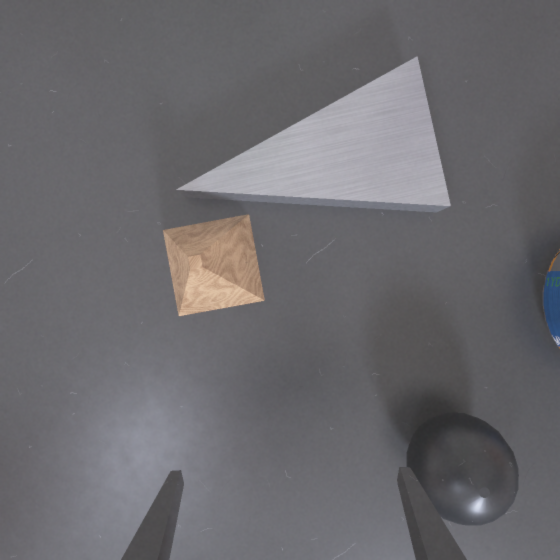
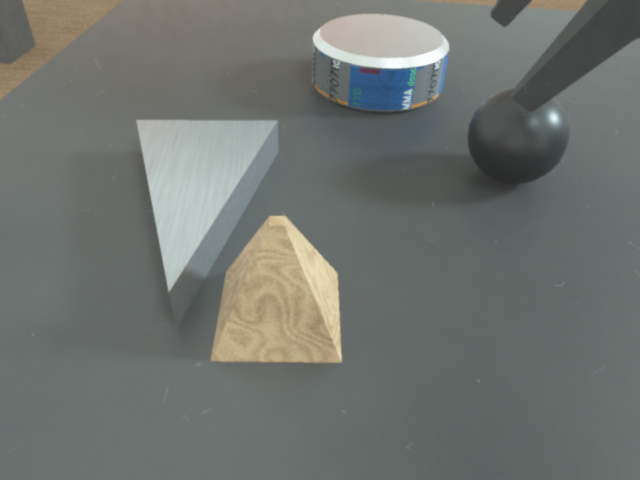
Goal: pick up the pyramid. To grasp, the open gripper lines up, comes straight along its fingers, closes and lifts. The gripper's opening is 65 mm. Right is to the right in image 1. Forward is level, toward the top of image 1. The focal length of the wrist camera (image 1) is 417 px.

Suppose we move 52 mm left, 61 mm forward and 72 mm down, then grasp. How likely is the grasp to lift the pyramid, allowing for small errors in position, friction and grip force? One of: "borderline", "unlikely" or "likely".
likely

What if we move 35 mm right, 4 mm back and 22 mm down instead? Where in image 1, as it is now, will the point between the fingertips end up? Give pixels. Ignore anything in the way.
(387, 457)

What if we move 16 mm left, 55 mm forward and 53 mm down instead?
(251, 287)
